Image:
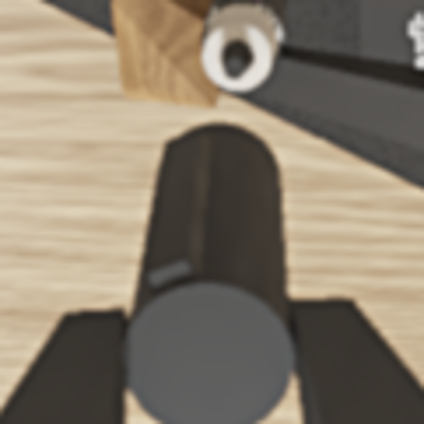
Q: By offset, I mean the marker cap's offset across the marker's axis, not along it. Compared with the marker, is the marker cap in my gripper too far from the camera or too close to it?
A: It's too far from the camera.
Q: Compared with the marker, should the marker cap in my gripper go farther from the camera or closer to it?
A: It should go closer to the camera.
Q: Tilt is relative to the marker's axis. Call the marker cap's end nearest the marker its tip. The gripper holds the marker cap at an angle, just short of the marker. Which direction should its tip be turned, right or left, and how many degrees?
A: Right, 3 degrees
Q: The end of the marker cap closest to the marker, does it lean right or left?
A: It leans left.
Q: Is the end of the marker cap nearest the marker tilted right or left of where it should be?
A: left
